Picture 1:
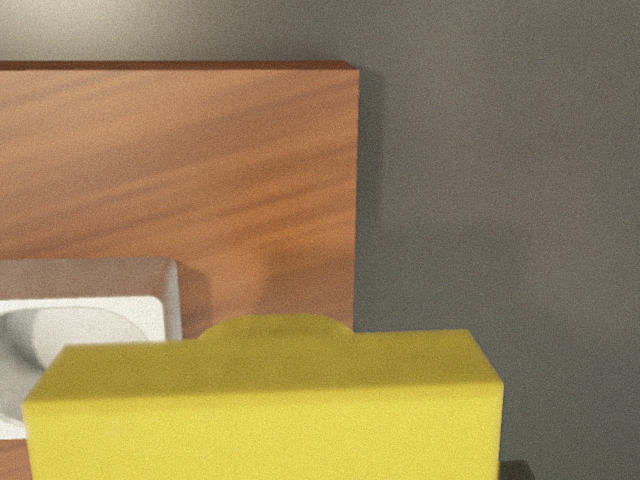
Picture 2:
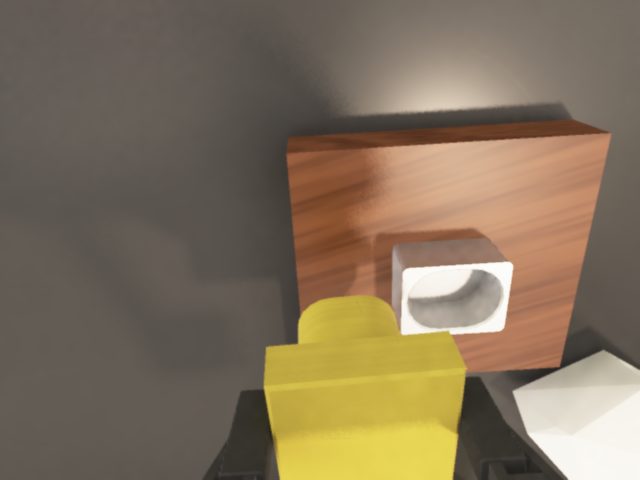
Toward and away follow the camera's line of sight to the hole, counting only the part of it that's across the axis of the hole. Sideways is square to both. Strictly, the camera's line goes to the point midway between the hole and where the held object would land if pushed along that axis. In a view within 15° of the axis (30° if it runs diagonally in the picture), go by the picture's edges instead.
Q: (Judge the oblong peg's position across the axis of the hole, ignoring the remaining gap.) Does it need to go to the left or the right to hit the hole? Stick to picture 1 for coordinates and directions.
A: left
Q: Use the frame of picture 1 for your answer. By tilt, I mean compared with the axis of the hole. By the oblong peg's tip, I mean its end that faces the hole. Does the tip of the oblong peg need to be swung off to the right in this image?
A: No.
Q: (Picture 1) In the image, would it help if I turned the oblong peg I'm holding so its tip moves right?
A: No
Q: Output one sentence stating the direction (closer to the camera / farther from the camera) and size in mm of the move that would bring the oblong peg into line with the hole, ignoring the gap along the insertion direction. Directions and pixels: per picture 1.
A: Move it 14 mm farther from the camera.
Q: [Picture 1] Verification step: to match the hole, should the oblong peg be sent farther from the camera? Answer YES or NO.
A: YES
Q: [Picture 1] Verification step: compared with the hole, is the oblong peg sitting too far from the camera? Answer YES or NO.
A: NO
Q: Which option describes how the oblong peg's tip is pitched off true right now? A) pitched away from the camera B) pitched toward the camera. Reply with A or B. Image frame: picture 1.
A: A
